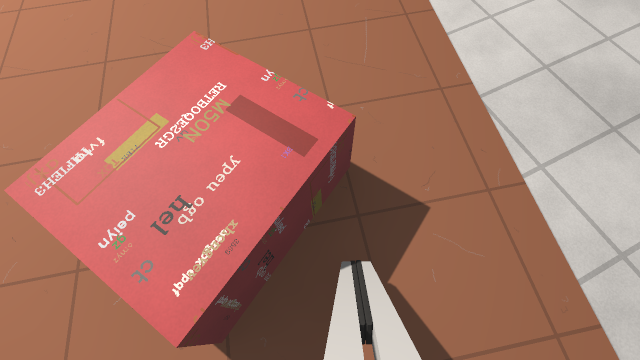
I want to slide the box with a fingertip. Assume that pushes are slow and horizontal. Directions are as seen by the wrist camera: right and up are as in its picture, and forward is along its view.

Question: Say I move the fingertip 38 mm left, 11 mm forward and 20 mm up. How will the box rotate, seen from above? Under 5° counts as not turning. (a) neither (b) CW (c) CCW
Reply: a

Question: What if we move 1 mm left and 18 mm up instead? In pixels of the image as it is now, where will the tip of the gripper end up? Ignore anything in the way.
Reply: (351, 219)

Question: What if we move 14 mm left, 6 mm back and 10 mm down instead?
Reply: (317, 300)
